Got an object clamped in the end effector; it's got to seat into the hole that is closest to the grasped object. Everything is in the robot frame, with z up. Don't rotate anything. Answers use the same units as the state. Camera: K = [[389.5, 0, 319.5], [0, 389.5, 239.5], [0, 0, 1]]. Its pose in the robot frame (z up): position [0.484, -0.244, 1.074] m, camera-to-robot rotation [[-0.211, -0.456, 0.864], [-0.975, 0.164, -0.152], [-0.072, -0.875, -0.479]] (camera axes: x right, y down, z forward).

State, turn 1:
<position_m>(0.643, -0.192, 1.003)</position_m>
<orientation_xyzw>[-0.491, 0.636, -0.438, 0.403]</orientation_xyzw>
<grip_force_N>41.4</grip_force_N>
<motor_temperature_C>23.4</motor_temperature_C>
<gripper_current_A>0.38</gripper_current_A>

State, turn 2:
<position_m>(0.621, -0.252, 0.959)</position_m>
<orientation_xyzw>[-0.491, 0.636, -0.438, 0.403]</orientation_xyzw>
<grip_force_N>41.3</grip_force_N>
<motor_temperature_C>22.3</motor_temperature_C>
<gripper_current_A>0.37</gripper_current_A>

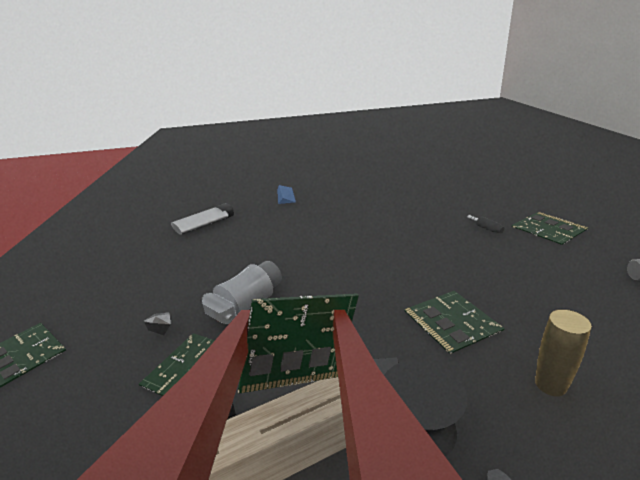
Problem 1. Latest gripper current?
0.37 A

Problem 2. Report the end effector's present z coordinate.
0.959 m
